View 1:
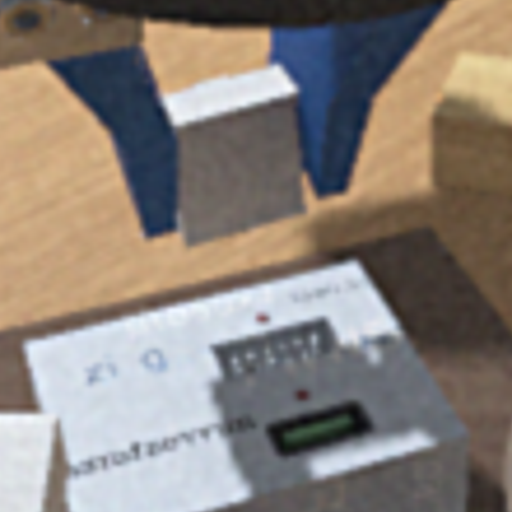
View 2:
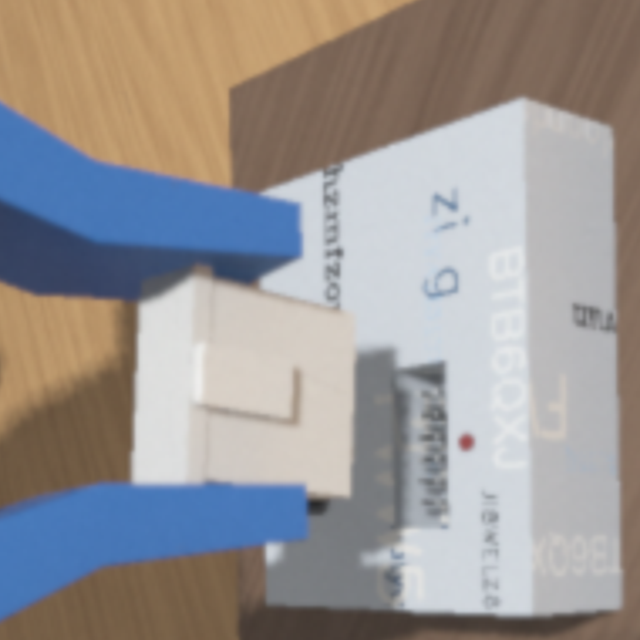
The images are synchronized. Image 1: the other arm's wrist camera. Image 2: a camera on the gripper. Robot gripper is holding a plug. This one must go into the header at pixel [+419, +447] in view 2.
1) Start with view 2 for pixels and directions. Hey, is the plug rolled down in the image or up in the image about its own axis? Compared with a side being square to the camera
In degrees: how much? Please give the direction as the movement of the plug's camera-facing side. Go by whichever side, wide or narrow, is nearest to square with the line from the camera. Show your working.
Across its leading end, its midline runs from (325, 498) to (331, 319)
Square to the camera, that would run from (311, 497) to (345, 318)
So it's rolled about 13° up in the image
So: up, 13 degrees
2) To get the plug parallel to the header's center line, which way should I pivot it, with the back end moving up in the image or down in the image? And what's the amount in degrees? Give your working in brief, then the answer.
Leading end at (328, 408)
20 mm back along its center line: (168, 380)
If it were straight, that would be at (168, 396)
The difference has a component of 16.1 px up in the image
At about 11.19 px/mm, that's 16.1 / 11.19 = 1.4 mm
Its back end leans asin(1.4 / 20) = 4° that way, so its leading end points down in the image
So: down, 4 degrees
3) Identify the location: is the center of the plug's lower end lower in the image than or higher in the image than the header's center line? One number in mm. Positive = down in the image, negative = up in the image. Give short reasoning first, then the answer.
Leading end at (328, 408), header at (419, 447)
Gap along the axis ≈ 20.3 mm
Pushed straight in, it lands at (461, 418)
Its miss has a component of 30.8 px up in the image
Scale that way ≈ 8.99 px/mm
Offset = 30.8 / 8.99 = 3.4 mm
So: -3.4
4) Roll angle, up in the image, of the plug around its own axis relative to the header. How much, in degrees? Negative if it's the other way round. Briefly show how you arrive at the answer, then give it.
Across its leading end, its midline runs from (325, 498) to (331, 319)
Matched to the header, that would run from (325, 498) to (331, 319)
So it's rolled about 0°
So: 0
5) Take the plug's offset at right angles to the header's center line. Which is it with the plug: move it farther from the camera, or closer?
Move it farther from the camera, 5.7 mm.
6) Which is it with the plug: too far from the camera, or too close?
Too close to the camera, 5.7 mm.
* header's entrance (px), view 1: (277, 347)
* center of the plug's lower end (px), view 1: (239, 218)
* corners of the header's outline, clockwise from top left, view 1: (209, 345), (325, 315), (345, 348), (225, 380)
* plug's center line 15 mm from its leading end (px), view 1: (226, 131)
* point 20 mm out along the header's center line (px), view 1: (270, 238)
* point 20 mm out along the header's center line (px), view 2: (289, 440)
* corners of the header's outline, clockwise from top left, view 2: (391, 369), (446, 360), (449, 528), (394, 530)
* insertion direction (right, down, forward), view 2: [0.79, -0.01, 0.61]
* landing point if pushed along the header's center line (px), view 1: (247, 326)
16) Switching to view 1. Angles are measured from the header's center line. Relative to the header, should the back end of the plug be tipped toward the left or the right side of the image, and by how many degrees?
Toward the right side, 4 degrees
